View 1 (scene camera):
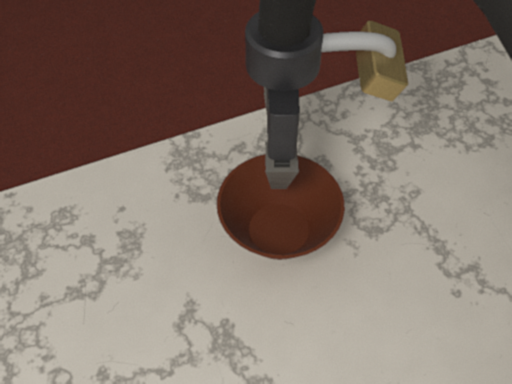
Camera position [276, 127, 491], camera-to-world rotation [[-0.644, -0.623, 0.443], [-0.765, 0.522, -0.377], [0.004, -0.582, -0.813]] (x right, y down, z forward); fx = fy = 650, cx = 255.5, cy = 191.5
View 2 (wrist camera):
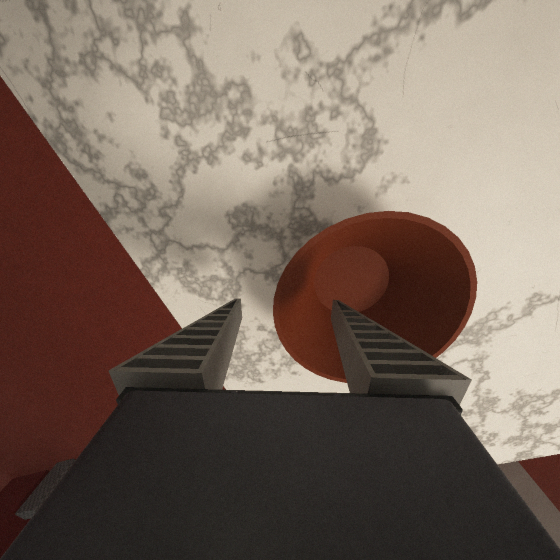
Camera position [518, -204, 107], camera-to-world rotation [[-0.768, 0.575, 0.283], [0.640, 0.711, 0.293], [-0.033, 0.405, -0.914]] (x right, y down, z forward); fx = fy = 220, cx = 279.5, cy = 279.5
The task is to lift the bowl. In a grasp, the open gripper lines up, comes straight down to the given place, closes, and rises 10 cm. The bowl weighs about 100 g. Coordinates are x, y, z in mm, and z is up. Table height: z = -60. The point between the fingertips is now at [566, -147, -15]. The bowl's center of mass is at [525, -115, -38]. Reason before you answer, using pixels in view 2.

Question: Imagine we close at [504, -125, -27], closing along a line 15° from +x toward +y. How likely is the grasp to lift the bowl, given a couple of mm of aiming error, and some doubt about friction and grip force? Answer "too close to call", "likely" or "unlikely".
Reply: Open fingertips: [351, 303] and [418, 235]
Their height above the table: 33 mm
Way in: a finger hits the bowl at [431, 228].
Answer: unlikely
